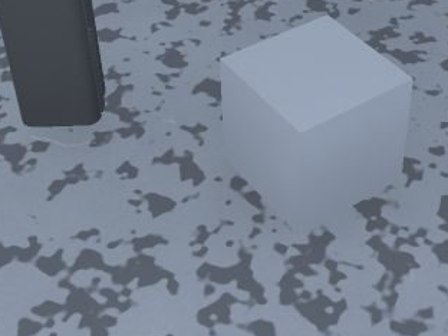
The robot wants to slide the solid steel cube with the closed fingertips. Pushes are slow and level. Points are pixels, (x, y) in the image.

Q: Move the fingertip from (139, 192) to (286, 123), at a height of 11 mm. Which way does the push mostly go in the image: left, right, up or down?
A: right

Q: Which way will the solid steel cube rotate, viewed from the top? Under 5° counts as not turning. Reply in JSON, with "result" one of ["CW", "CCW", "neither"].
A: {"result": "CW"}
